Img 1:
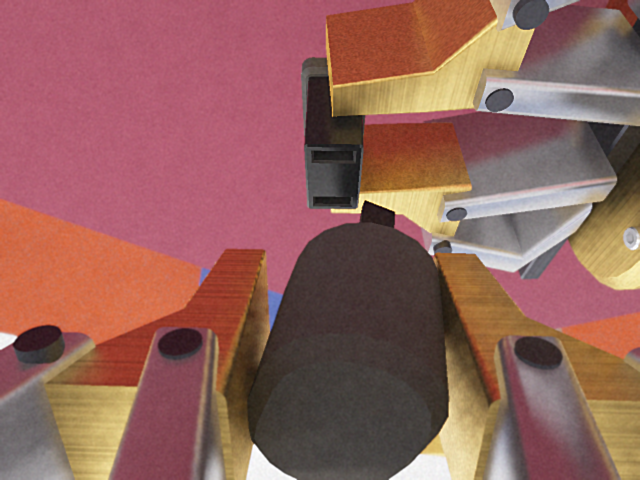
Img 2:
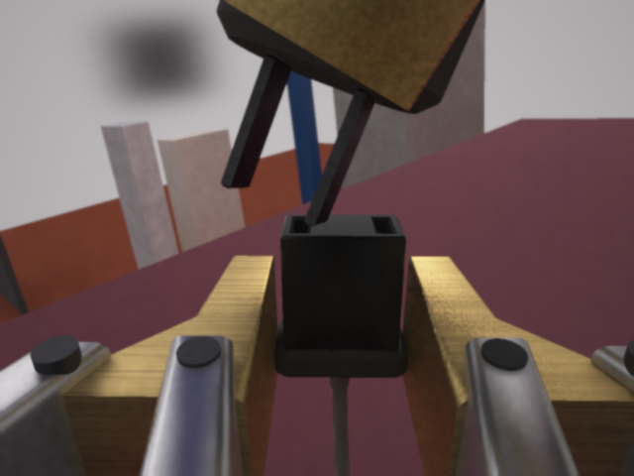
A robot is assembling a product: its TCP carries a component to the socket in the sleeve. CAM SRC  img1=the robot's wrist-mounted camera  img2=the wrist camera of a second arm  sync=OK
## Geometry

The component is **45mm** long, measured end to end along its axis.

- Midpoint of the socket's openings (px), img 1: [333, 180]
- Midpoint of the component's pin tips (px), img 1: [366, 232]
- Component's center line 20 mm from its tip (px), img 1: [356, 298]
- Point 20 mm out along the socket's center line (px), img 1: [331, 272]
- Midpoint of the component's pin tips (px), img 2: [274, 205]
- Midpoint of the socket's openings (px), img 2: [342, 224]
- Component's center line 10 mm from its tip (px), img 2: [300, 135]
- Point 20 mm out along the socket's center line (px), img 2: [344, 89]
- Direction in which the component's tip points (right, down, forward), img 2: [-0.36, 0.91, 0.21]
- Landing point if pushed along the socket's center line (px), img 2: [275, 240]
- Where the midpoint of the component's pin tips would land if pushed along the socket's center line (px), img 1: [365, 212]

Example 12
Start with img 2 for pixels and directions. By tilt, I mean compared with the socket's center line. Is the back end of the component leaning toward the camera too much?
No

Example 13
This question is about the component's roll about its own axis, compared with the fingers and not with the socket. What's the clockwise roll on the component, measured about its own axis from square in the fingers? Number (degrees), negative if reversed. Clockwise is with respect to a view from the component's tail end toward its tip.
+19

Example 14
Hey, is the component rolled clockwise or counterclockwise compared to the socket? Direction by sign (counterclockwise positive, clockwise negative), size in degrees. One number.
-18

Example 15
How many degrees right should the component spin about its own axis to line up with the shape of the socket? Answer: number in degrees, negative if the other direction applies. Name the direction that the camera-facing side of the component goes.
+18

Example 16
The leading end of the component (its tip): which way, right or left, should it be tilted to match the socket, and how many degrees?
Right, 22°

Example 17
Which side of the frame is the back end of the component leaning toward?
Right

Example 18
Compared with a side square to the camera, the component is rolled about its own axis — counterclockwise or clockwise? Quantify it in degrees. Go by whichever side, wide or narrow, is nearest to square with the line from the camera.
19 deg clockwise

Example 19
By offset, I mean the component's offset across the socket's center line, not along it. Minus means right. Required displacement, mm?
-10 mm

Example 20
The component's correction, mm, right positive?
10 mm

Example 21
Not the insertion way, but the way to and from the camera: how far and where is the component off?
6 mm too close to the camera

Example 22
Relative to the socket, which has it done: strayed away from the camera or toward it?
toward
